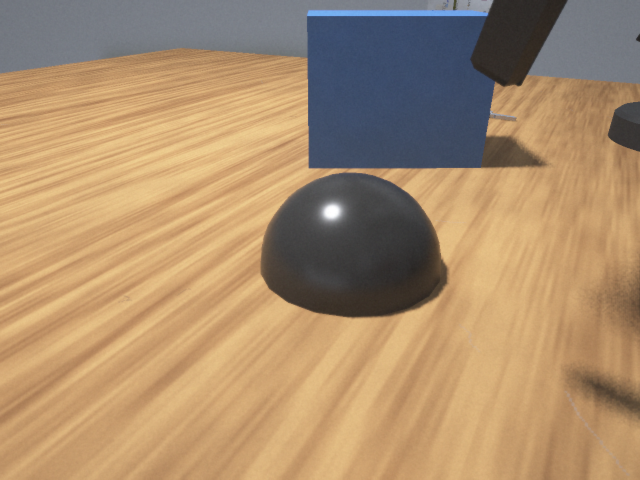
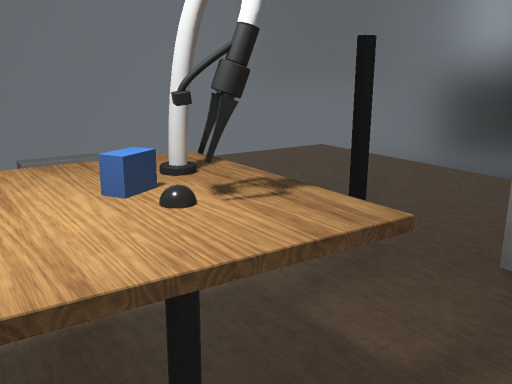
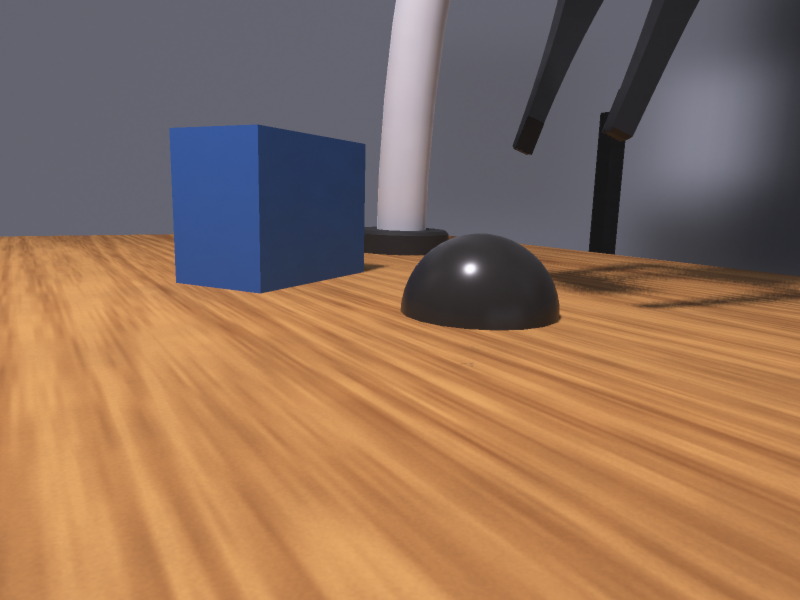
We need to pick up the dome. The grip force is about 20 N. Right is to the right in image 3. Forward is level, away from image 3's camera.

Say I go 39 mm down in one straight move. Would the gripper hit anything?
No.
